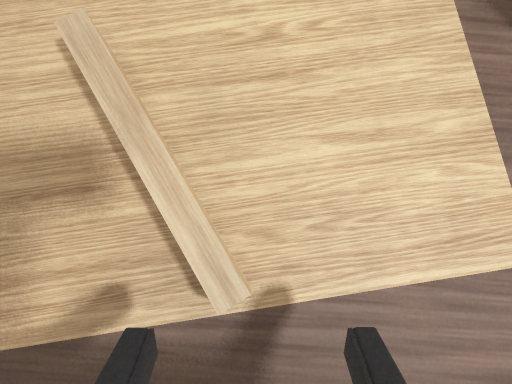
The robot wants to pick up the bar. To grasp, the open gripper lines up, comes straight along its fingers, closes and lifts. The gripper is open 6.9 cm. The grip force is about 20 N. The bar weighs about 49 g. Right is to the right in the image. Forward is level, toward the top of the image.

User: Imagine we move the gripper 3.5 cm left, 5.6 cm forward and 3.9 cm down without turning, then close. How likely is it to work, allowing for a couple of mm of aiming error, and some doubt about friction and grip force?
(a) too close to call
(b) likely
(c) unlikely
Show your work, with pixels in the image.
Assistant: Open fingertips: (117, 203) and (251, 203)
Their height above the table: 1.2 cm
Way in: clear.
The fingers overlap it by 2.6 cm from their tips.
Width at the pads: 3.1 cm
Once gripped, the pads press on it head-on.
Weight: about 49 g
Center of mass: (153, 156)
The pads can hold that.
Answer: b

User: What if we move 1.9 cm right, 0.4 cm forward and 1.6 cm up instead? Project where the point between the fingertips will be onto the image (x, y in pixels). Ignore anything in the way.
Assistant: (311, 339)
